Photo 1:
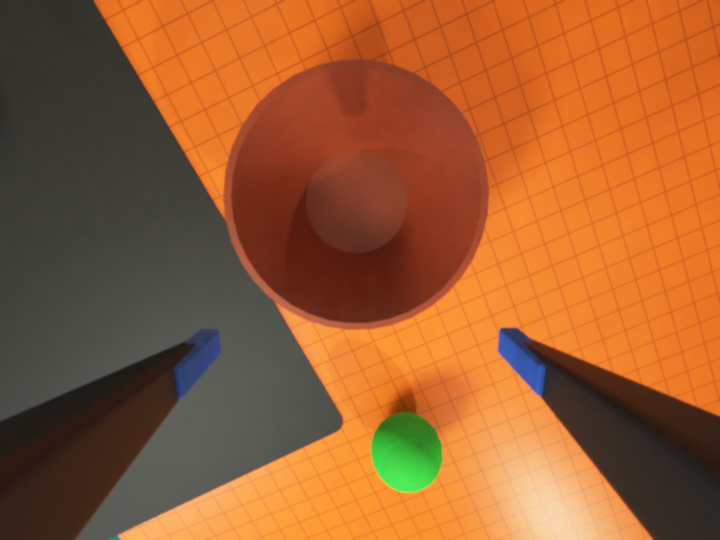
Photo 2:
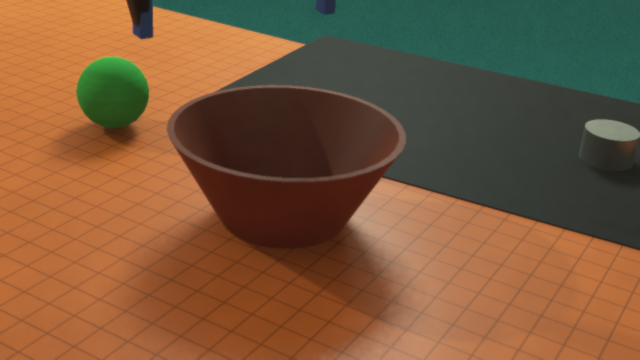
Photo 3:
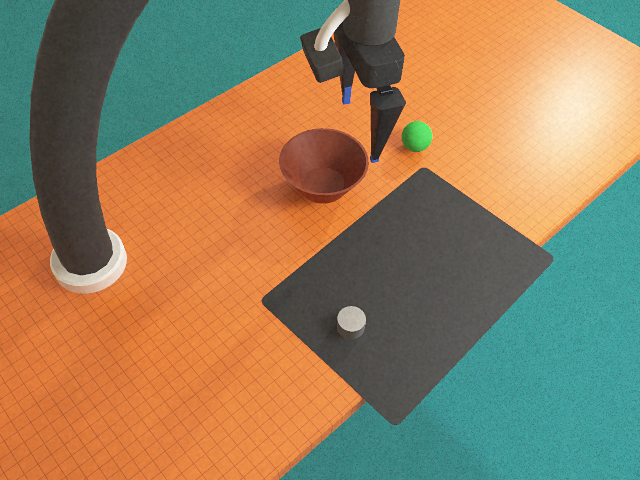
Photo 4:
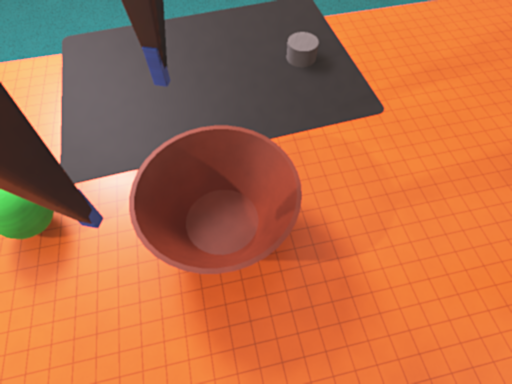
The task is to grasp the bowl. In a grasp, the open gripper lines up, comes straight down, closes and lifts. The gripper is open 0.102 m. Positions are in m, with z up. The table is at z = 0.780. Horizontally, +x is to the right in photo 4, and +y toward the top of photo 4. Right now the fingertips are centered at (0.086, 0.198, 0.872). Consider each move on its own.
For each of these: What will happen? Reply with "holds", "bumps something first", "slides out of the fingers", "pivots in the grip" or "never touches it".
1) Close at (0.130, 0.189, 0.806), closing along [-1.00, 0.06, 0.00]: bumps something first
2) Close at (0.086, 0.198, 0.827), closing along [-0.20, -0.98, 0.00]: slides out of the fingers
